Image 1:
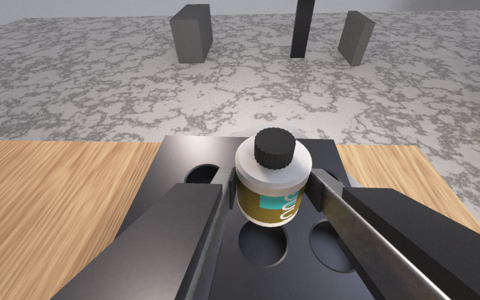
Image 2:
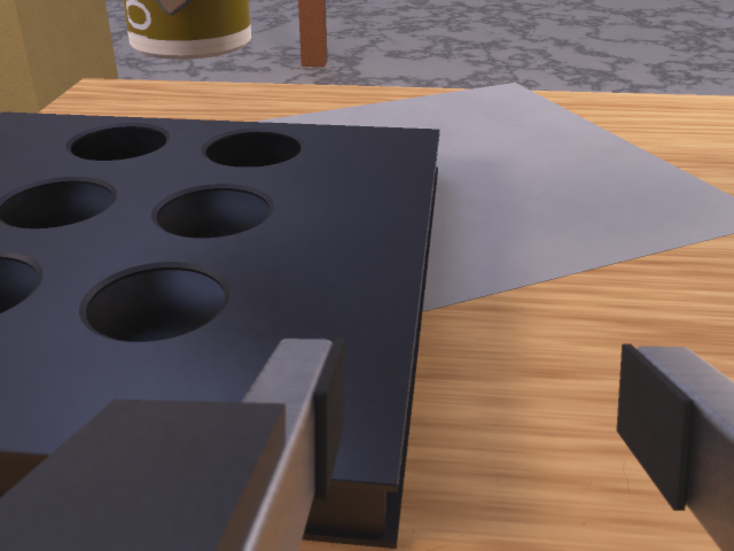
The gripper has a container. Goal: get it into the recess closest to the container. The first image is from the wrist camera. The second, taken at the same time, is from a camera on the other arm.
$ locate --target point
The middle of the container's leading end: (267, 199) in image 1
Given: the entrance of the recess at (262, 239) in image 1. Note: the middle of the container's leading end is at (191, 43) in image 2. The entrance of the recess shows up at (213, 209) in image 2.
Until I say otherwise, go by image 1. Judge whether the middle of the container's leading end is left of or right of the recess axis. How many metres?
0.000 m
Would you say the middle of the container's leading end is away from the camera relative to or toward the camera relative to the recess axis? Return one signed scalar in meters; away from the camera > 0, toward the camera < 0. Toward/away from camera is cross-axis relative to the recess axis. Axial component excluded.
0.001
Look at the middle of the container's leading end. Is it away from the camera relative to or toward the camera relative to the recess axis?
Away
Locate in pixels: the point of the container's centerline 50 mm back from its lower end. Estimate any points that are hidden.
(273, 152)
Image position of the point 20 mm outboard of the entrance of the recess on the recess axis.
(263, 230)
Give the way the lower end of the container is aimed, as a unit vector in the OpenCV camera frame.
[0.02, 0.71, 0.70]
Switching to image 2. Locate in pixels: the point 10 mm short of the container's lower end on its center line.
(188, 16)
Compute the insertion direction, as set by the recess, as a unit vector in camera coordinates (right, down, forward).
[0.00, 0.85, 0.52]
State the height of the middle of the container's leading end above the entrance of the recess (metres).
0.069 m
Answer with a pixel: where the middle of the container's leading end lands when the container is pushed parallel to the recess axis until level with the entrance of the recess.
(211, 208)
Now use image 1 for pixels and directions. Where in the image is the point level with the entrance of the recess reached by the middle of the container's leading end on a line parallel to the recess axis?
(262, 238)
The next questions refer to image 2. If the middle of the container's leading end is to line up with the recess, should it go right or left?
Right
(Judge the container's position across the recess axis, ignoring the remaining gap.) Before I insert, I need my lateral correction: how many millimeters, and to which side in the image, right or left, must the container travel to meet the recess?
1 mm, right
